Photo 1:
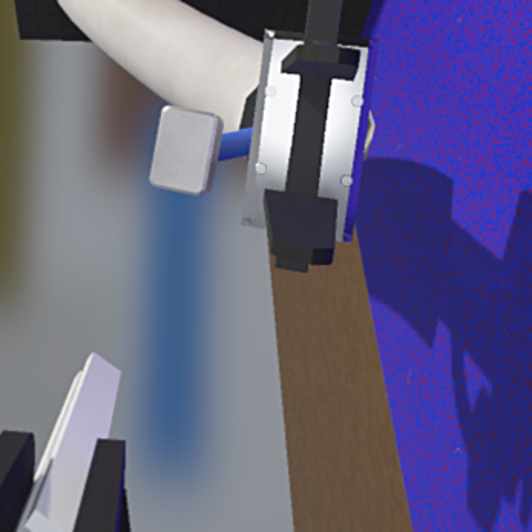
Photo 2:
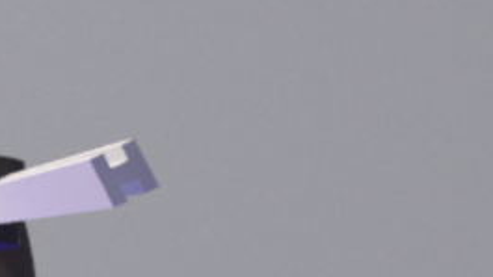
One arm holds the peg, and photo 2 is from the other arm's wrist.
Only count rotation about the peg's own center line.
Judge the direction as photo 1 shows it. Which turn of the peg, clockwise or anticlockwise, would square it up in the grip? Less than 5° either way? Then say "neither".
Anticlockwise
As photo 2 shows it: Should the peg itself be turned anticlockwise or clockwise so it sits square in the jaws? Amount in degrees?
Clockwise, 31°
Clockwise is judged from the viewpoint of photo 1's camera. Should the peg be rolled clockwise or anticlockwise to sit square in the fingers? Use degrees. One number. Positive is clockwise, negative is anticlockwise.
-31
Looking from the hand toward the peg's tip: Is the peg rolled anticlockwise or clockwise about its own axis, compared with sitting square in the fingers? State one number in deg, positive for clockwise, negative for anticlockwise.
31
